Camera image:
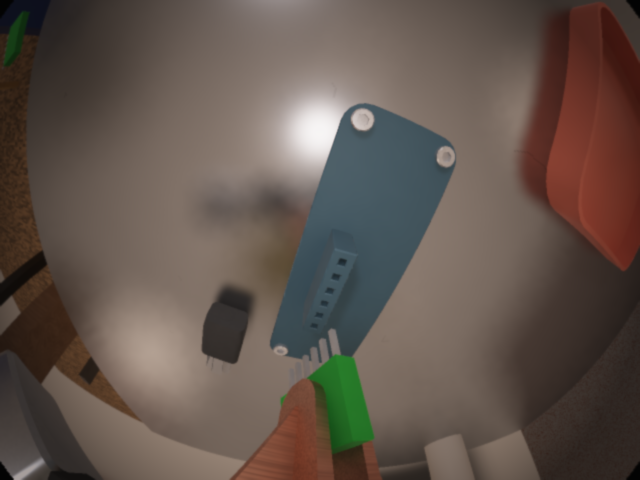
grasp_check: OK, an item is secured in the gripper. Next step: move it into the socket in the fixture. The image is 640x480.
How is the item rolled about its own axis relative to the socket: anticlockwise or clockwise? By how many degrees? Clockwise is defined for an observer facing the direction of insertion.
Clockwise, 14°
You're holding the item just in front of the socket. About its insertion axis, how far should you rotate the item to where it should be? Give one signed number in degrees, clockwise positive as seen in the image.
-14°
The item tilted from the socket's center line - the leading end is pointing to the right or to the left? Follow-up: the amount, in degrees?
Left, 7°
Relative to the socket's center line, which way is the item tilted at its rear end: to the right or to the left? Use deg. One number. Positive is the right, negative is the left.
7
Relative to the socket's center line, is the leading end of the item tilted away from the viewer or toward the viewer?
Toward
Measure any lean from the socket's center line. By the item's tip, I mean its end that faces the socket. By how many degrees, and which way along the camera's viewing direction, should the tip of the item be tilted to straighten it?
6° away from the camera
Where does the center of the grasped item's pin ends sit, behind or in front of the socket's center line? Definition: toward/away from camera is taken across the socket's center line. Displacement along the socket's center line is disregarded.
Behind
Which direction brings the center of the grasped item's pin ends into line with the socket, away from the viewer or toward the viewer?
Toward
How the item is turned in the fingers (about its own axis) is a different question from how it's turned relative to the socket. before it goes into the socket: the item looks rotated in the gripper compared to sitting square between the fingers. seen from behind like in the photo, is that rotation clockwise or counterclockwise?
counterclockwise
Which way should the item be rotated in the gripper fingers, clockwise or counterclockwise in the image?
Clockwise
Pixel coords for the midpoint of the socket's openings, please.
(327, 298)
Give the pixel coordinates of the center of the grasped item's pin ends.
(309, 352)
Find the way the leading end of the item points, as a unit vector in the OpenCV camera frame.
[-0.12, -0.52, 0.85]
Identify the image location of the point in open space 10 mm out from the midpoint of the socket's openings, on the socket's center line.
(328, 322)
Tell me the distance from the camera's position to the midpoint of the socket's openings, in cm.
7.2 cm
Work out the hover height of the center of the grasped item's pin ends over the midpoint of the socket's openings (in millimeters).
6.8 mm
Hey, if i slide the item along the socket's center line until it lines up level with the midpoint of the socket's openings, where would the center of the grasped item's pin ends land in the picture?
(310, 336)
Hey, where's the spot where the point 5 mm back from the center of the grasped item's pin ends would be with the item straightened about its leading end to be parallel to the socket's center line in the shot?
(308, 365)
